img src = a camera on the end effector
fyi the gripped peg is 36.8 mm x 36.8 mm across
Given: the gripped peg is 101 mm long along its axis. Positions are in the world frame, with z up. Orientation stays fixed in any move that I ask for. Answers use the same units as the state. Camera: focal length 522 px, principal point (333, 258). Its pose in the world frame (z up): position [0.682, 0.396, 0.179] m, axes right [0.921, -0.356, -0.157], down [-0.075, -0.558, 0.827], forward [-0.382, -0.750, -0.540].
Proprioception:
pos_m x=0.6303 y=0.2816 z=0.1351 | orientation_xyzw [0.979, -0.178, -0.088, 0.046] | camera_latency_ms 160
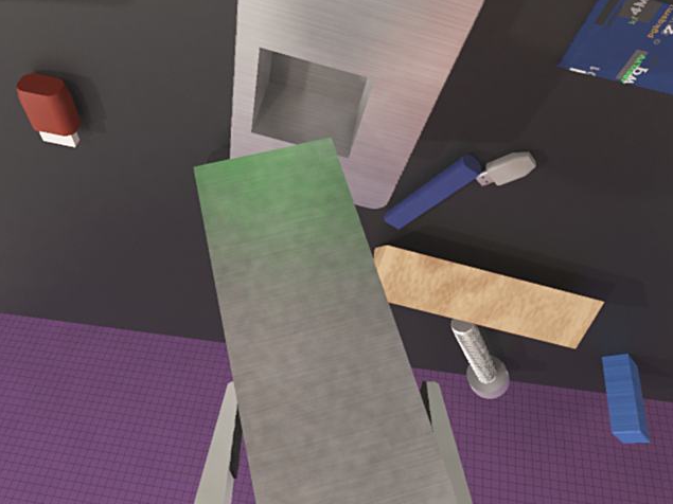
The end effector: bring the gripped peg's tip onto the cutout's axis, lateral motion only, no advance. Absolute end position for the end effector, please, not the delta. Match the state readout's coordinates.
x=0.6322 y=0.2773 z=0.1351

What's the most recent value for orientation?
[0.979, -0.178, -0.088, 0.046]
